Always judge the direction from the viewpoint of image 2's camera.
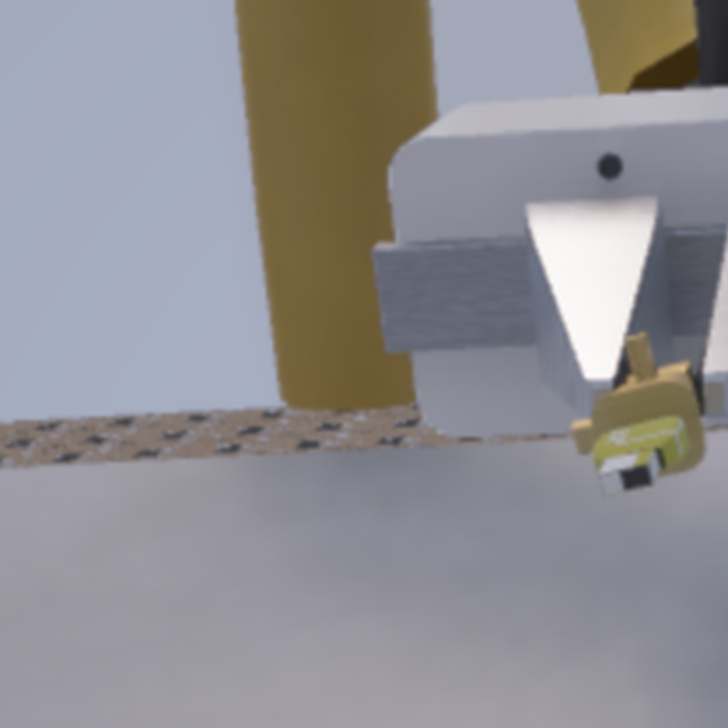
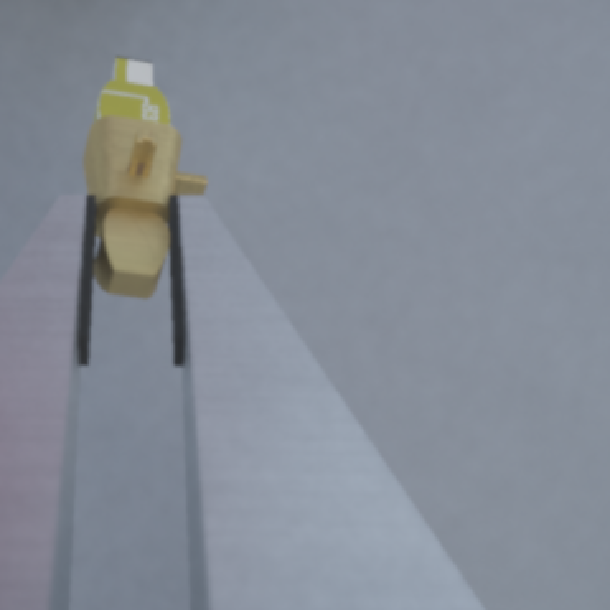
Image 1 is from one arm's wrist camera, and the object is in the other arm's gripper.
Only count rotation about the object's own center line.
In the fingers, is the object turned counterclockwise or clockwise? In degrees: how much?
Clockwise, 10.9°
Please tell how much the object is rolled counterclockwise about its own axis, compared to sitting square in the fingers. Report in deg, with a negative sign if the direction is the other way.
-10.9
